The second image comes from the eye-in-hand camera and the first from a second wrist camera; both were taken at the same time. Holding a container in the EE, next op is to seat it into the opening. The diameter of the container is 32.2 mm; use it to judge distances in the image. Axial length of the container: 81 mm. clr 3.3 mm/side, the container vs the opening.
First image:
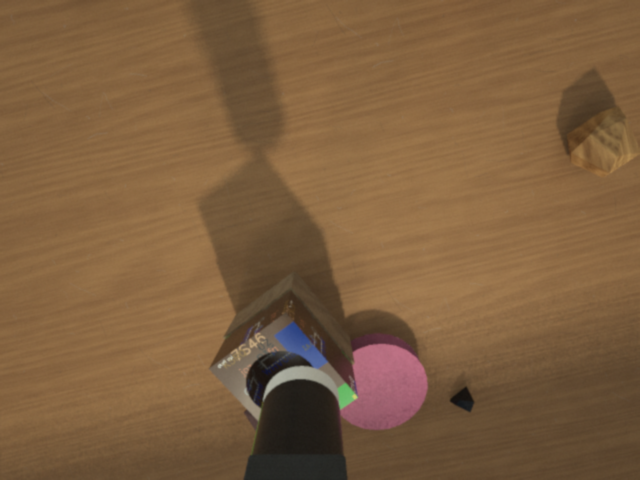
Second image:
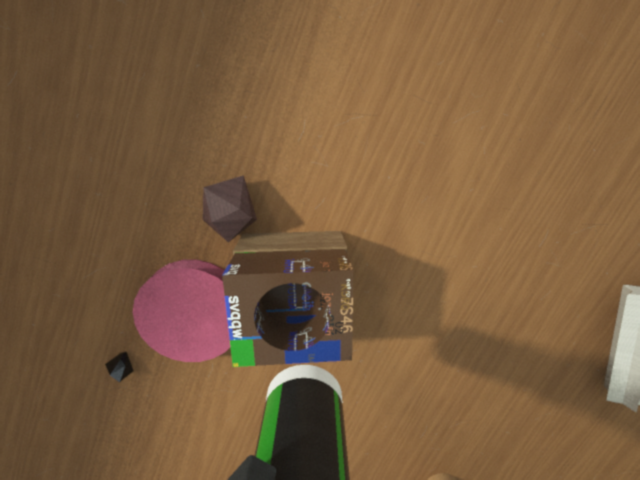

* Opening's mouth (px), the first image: (282, 383)
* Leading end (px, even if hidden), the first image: (301, 395)
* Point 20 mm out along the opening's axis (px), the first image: (277, 408)
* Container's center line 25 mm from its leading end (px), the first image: (298, 442)
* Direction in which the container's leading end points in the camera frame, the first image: [-0.03, -0.28, 0.96]
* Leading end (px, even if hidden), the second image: (304, 393)
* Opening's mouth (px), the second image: (292, 318)
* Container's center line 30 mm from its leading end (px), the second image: (301, 452)
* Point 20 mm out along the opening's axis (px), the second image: (291, 340)
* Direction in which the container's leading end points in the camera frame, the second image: [-0.03, -0.28, 0.96]
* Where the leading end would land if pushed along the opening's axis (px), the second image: (304, 350)
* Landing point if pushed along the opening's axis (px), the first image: (304, 356)
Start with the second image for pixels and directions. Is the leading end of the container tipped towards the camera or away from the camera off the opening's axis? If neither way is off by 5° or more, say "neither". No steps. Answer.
neither
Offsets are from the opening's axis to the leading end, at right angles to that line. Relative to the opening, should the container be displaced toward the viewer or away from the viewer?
Toward the viewer
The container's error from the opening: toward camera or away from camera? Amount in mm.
Away from camera, 19.2 mm.
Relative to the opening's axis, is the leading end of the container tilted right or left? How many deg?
Right, 3°
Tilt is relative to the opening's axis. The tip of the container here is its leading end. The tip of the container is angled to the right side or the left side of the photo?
It is angled to the right side.
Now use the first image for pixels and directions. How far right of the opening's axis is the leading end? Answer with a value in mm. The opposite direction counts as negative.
10.2
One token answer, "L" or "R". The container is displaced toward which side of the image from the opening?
R
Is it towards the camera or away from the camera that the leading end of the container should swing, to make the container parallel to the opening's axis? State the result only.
Away
